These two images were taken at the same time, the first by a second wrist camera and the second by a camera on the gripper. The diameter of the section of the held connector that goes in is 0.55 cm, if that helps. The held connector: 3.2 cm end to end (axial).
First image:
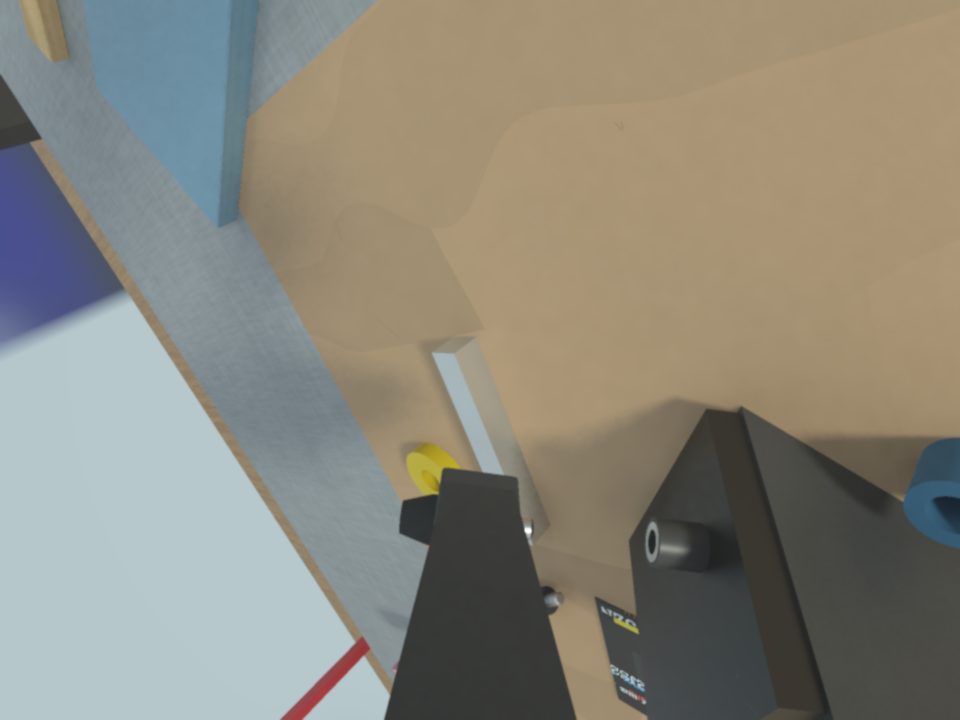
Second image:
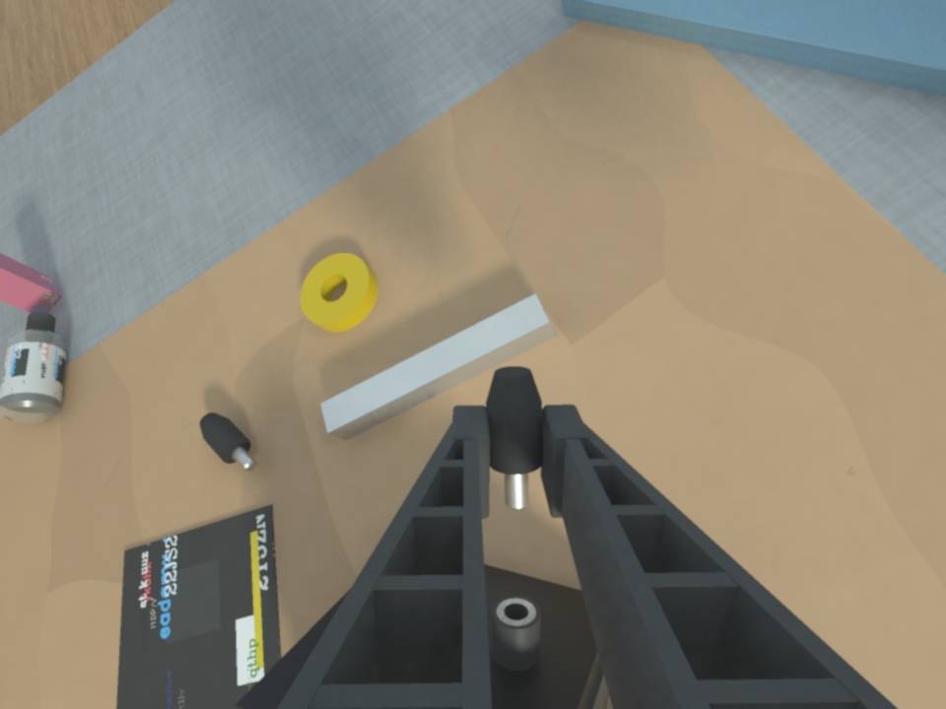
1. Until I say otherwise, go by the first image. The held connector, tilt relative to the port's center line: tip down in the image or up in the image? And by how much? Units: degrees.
1.7 degrees up
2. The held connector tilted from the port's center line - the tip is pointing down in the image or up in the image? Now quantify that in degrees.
1.7 degrees up
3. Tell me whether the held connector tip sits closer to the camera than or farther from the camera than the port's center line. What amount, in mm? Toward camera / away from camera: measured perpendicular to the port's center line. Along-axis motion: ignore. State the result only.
0.6 mm closer
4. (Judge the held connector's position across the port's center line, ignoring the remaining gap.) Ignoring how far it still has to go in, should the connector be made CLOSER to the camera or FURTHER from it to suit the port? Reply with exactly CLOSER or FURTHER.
FURTHER
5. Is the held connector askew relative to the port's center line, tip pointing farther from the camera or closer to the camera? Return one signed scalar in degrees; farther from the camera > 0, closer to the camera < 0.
-1.2
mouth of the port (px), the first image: (652, 541)
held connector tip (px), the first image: (533, 528)
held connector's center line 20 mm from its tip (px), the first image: (451, 521)
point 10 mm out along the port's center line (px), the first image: (612, 537)
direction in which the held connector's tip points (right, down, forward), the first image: [1.00, 0.10, 0.01]
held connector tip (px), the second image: (517, 505)
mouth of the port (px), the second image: (516, 611)
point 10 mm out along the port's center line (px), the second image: (516, 576)
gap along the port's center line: 29.7 mm
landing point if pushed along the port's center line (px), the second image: (516, 613)
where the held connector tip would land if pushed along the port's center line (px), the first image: (652, 543)
